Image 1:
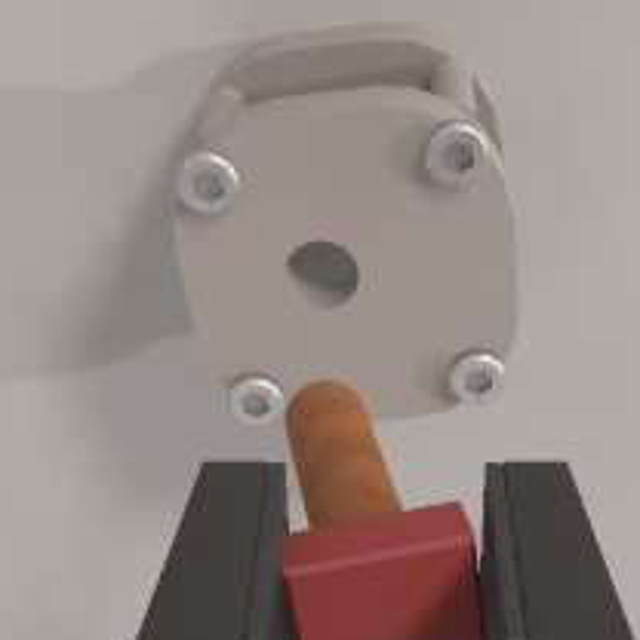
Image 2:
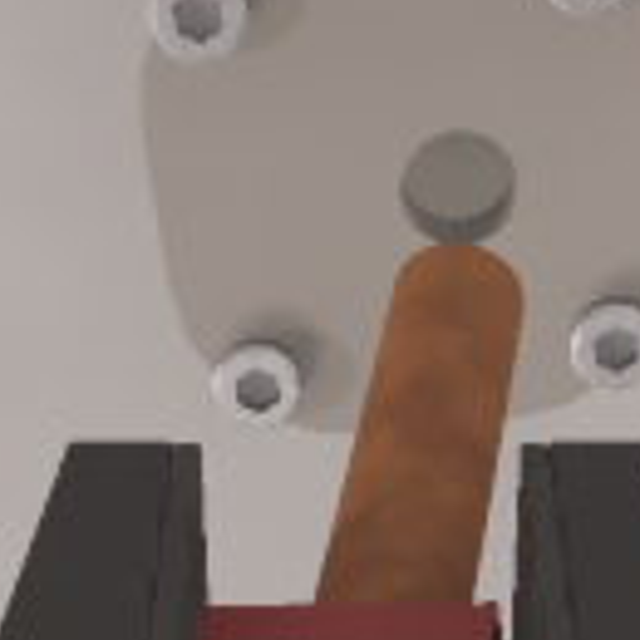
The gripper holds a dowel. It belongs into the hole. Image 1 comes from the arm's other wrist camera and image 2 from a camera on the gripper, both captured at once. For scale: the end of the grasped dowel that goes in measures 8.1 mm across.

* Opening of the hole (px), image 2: (459, 189)
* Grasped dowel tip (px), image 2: (458, 300)
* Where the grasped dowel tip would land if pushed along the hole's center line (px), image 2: (444, 165)
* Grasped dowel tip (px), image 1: (325, 418)

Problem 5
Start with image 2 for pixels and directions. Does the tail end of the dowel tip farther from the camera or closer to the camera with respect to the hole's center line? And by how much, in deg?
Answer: Farther, 10.3 deg
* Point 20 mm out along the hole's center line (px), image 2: (471, 287)

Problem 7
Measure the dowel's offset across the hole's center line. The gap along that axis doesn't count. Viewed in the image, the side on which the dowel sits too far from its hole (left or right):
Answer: Left

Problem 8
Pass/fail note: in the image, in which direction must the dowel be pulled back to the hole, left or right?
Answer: Right
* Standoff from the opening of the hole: 27.0 mm
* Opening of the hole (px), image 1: (321, 275)
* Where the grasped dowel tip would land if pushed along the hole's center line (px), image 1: (332, 289)
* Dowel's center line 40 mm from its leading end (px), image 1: (384, 611)

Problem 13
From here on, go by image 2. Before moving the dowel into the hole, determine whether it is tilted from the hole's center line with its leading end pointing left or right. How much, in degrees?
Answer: Right, 9.9 deg
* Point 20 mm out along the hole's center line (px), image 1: (315, 367)

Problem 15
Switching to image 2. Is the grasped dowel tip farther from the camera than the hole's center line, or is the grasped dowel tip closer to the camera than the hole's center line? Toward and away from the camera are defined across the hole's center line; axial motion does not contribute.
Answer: Closer

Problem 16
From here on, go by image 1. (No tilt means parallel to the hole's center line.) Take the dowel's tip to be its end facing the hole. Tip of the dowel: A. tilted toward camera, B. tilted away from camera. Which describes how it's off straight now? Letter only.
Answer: B

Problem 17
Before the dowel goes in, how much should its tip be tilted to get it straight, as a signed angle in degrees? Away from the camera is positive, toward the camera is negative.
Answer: -12.2°
